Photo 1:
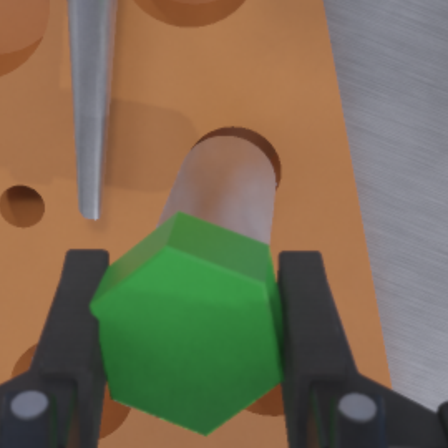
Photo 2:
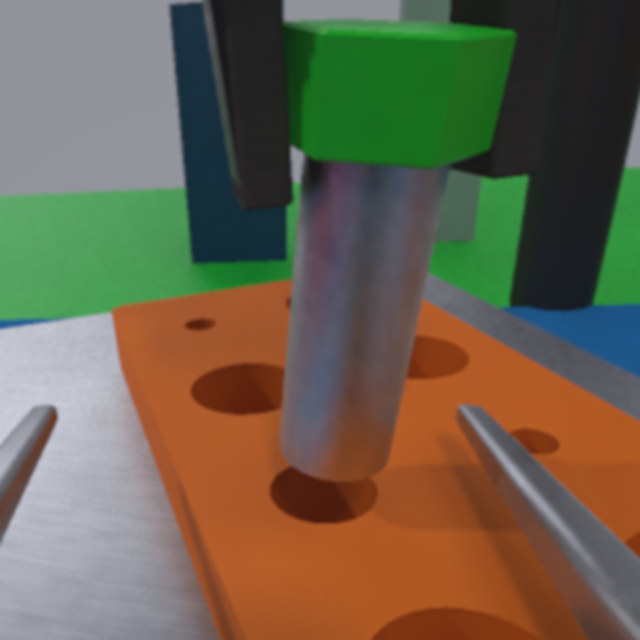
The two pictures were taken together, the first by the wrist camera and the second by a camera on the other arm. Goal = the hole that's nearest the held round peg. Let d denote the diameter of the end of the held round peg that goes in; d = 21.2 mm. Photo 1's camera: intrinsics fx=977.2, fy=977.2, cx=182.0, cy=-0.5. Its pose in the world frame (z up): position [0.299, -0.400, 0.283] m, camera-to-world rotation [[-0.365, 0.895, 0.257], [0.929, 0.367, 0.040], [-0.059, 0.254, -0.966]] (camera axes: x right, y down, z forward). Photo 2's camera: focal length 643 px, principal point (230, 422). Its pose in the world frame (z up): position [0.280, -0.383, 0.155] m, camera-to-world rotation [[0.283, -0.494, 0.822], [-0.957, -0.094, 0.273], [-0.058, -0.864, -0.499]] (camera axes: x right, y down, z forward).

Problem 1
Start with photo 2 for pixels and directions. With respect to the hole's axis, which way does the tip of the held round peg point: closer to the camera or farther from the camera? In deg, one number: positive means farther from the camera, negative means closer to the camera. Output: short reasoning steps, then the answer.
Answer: If it were straight, the held round peg would be seen about 58° from end-on
It's seen about 54° from end-on
Its tail end leans 58 - 54 = 4° closer to the camera, so its tip points farther from the camera
Final answer: 4
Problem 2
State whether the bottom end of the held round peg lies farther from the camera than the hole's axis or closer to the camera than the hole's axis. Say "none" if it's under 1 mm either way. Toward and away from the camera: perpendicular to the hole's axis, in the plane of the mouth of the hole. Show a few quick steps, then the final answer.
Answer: Photo 2: tip at (334, 446), hole at (323, 489)
Photo 1: tip at (226, 182), hole at (233, 171)
Let g be the gap along the axis, d the offset away from photo 2's camera, and s the offset to the right in photo 2
s ≈ 2.0 mm
In photo 2 it looks 8.5 mm out along the axis: 0.81 g + 0.59 d - 0.01 s = 8.5
In photo 1 it looks 2.5 mm out along the axis: 0.42 g + 0.89 d - 0.2 s = 2.5
Solving: g = 12.4 mm, d = -2.6 mm
Final answer: Closer
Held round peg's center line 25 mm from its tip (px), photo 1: (215, 227)
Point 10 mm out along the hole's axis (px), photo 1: (232, 190)
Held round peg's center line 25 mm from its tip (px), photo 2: (351, 329)
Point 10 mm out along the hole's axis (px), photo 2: (323, 449)
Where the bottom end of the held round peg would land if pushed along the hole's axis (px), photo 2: (332, 497)
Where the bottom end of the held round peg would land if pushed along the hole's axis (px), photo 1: (227, 159)
